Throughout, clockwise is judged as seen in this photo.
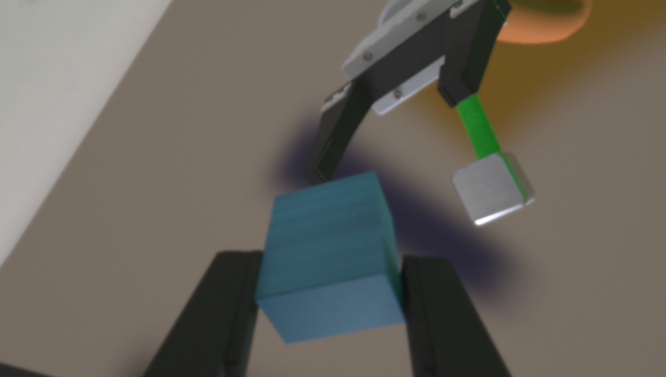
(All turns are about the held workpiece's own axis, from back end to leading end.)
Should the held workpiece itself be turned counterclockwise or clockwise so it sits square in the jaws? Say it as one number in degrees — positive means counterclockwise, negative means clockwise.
-20

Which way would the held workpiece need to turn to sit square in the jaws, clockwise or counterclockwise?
Clockwise
